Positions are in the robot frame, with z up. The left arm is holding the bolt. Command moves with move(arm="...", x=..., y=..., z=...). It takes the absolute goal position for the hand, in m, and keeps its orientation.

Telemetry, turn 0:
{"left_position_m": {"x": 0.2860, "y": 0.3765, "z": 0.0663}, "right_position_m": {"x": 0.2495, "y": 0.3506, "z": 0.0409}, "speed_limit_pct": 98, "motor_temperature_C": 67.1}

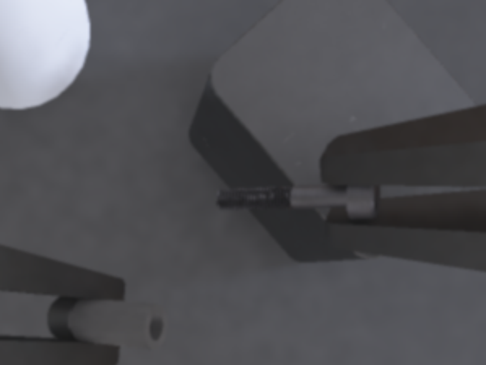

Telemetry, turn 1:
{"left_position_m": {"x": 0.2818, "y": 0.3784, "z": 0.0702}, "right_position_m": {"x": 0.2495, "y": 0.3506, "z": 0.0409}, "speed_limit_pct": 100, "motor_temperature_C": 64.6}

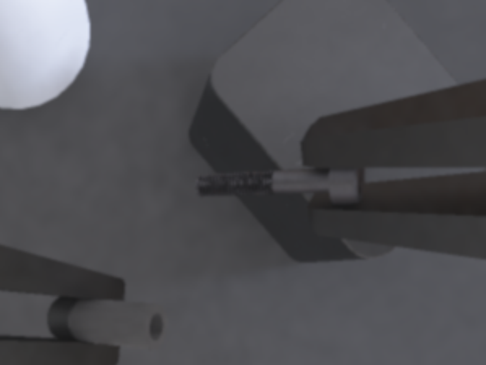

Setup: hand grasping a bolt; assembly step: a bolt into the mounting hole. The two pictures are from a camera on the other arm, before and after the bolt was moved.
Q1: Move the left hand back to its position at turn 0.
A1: move(arm="left", x=0.2860, y=0.3765, z=0.0663)
